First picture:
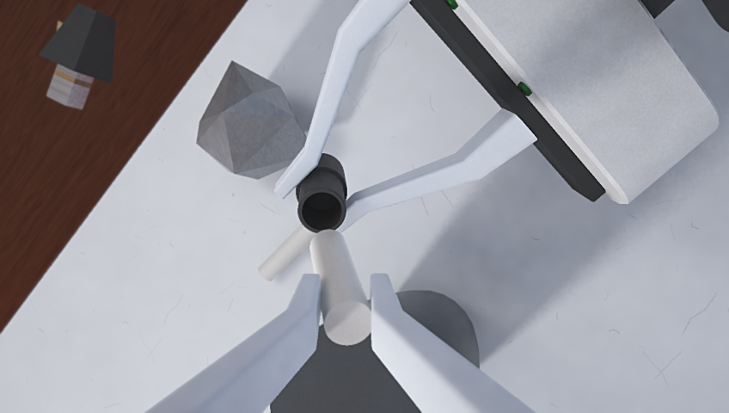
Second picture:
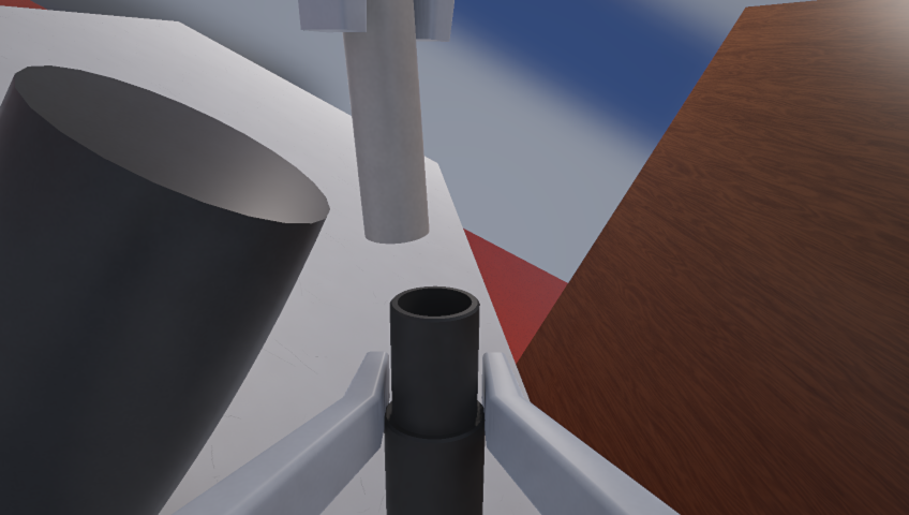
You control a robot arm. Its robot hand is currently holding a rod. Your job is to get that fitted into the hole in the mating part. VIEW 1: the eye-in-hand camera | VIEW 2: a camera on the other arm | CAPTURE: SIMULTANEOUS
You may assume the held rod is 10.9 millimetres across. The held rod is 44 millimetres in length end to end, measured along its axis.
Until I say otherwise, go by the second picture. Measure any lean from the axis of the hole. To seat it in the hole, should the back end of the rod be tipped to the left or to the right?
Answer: right

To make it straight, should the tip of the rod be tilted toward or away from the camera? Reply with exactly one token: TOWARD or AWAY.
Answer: TOWARD

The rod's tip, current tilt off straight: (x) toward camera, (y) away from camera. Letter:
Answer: y

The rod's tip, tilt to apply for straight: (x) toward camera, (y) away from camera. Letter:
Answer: x

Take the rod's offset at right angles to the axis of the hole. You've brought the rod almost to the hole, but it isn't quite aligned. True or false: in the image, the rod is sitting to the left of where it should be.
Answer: True

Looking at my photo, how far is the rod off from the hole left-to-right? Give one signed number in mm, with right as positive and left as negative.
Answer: -6.2 mm

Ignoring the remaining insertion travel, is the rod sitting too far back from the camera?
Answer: Yes.

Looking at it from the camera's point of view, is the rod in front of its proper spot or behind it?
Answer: behind
